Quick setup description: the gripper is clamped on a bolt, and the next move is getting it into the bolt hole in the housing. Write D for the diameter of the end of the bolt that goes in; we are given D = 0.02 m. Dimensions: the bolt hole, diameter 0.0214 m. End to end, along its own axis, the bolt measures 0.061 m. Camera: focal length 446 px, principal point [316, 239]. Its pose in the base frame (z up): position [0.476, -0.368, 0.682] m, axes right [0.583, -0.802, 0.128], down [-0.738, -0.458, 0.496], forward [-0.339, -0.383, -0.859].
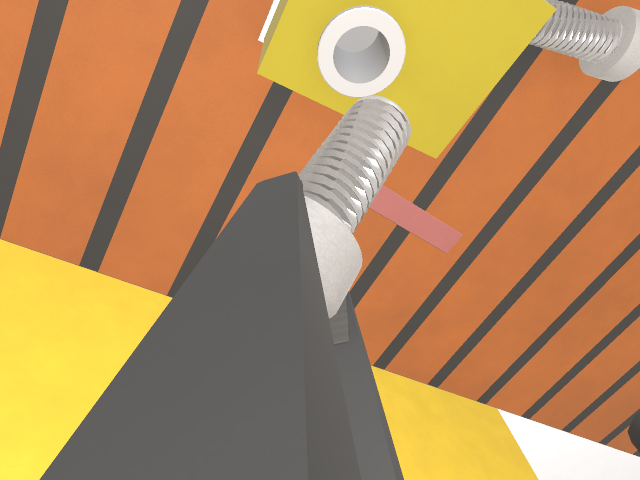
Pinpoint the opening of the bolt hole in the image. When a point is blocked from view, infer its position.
[361, 55]

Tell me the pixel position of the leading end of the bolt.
[380, 123]

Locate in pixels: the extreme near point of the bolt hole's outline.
[354, 27]

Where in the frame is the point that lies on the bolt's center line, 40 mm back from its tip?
[316, 217]

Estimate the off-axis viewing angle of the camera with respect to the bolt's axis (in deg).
42 deg

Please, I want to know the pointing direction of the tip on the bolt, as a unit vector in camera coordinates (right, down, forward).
[0.46, -0.71, 0.53]

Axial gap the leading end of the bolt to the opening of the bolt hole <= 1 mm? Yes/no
no

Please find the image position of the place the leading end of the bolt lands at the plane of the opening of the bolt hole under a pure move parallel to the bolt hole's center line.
[363, 56]

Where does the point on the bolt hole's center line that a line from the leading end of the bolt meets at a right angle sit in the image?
[377, 122]

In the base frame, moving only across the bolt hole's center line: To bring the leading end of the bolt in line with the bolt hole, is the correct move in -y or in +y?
+y

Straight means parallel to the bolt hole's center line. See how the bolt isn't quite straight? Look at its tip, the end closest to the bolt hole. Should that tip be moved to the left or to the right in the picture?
Left

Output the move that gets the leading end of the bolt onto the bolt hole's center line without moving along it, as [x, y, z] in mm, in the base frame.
[-0.2, 0.9, 0.0]

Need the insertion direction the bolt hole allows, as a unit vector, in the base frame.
[0.24, 0.04, -0.97]

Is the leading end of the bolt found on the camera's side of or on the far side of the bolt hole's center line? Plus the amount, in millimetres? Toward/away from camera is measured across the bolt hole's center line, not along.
far side, 0.6 mm

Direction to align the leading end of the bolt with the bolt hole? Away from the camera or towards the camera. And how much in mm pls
towards, 0.6 mm
